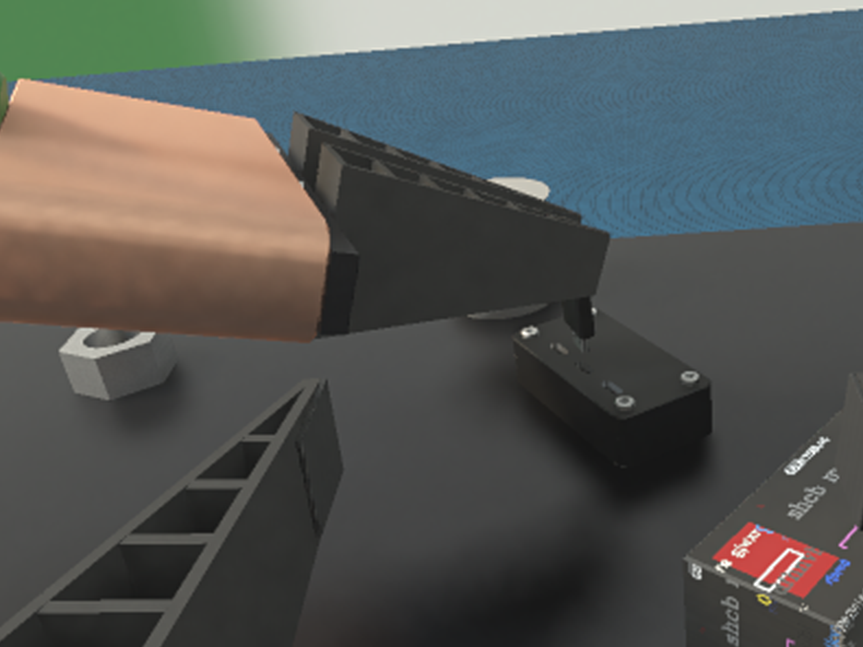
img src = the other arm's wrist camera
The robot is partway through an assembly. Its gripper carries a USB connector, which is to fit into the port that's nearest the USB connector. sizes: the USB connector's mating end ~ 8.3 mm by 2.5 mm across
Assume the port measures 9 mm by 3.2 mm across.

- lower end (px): (582, 346)
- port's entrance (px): (584, 367)
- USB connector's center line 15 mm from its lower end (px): (576, 305)
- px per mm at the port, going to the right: 3.3
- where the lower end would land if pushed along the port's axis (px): (584, 367)
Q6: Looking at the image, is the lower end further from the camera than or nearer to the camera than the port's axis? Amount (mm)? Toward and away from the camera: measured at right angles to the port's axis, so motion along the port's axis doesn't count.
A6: further, 0.1 mm
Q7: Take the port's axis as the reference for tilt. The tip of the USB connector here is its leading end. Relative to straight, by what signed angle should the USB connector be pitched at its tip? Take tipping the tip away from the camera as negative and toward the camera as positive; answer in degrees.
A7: +10°
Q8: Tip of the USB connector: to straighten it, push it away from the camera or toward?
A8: Toward
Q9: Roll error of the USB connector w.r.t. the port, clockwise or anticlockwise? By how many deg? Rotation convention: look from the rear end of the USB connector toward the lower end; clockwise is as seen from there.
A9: Unclear from this view: probably between 36° clockwise and 1° anticlockwise. I'd look again from closer, or from another side.
